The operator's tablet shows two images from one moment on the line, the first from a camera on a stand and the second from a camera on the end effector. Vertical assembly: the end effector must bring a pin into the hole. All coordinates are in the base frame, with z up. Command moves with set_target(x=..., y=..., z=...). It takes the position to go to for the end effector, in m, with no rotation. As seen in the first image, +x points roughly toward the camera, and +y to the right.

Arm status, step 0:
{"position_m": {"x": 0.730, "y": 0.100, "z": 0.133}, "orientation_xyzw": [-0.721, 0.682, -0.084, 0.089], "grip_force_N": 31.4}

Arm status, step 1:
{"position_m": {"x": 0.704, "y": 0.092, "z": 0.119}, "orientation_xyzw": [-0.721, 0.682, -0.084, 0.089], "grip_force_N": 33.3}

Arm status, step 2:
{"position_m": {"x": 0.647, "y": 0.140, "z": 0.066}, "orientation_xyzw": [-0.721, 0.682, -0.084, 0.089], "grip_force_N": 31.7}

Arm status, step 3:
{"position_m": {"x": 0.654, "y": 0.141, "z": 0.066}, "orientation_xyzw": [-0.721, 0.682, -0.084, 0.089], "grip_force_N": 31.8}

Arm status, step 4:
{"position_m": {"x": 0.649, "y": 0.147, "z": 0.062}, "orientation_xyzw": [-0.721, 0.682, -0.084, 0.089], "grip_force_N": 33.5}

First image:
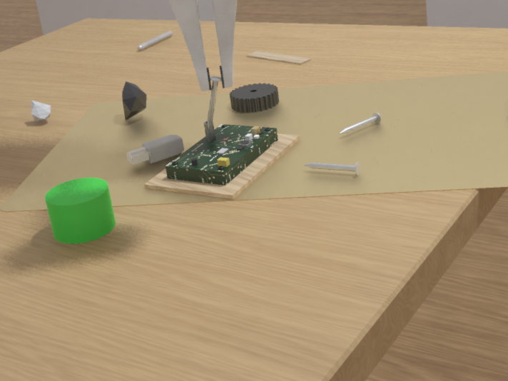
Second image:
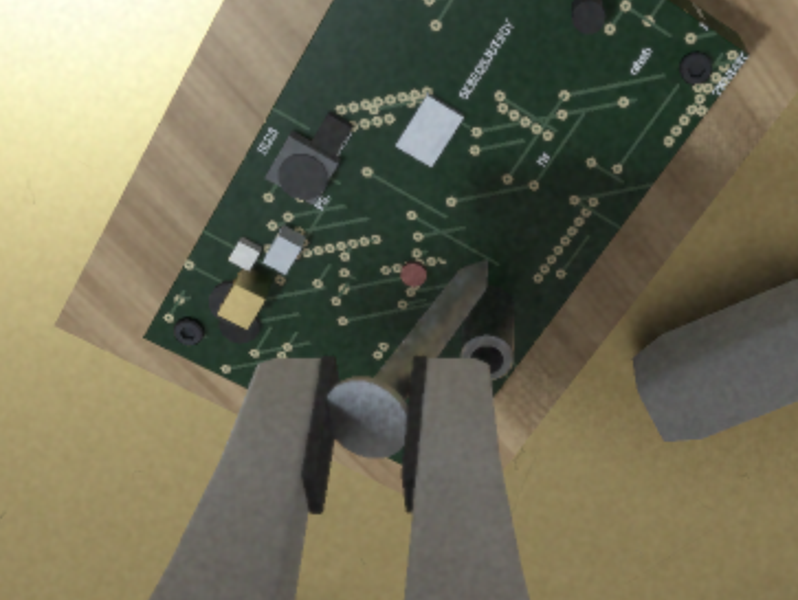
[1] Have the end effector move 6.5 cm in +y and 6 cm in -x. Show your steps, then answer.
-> Now at {"x": 0.649, "y": 0.147, "z": 0.062}
Move by {"x": -0.060, "y": 0.065, "z": 0.000}
x: 0.649 - 0.060 = 0.589
y: 0.147 + 0.065 = 0.212
z: 0.062 + 0.000 = 0.062
Answer: set_target(x=0.589, y=0.212, z=0.062)
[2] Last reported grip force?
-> 33.5 N
